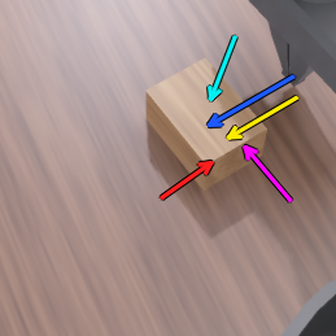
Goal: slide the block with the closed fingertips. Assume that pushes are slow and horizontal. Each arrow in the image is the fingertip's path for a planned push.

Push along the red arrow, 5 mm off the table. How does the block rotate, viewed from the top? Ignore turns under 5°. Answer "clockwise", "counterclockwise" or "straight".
counterclockwise
